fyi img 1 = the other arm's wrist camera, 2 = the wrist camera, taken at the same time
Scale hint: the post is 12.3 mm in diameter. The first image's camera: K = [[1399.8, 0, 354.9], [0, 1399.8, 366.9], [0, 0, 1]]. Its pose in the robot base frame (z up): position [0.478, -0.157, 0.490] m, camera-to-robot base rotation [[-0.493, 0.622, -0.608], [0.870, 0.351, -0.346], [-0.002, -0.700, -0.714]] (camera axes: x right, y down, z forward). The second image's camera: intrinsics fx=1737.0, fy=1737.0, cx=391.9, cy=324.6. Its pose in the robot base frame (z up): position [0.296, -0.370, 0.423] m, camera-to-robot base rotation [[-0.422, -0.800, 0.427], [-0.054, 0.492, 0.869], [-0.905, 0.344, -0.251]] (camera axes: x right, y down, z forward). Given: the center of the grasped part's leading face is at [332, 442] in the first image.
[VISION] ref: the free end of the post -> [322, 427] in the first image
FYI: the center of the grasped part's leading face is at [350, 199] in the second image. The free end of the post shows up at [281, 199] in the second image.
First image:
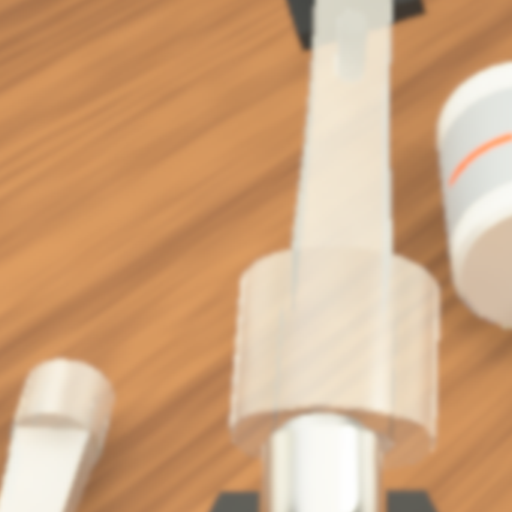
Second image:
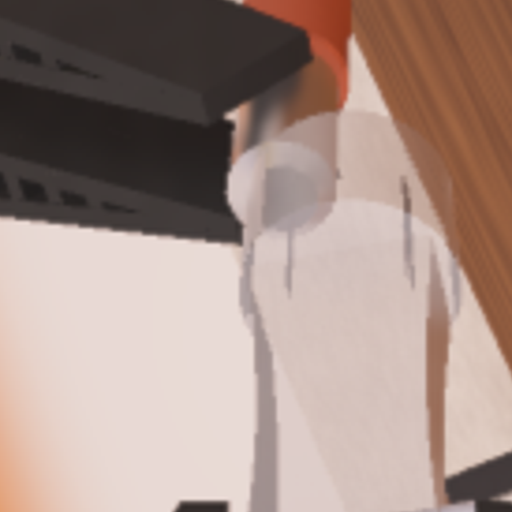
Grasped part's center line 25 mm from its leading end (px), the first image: [342, 239]
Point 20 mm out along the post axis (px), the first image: [322, 256]
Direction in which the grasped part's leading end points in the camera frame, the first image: [-0.04, 0.93, -0.37]
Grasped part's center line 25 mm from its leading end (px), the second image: [350, 332]
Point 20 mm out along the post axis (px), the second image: [273, 294]
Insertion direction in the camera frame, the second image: [-0.01, -0.54, 0.84]
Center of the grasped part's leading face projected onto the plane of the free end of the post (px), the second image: [350, 195]
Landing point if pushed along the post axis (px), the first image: [332, 450]
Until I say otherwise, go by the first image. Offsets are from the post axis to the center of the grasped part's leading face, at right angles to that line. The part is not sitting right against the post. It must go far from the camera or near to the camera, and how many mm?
Near to the camera, by 8 mm.
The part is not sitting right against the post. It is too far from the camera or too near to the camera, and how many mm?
Too far from the camera, by 8 mm.
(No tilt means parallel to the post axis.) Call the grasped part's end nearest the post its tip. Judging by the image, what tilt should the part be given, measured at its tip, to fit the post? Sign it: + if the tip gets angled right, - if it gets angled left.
3°
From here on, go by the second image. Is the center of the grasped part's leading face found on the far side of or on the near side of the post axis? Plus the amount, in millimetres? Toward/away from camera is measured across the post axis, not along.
Near side, 1 mm
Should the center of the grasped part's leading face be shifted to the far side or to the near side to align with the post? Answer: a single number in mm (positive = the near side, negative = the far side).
-1
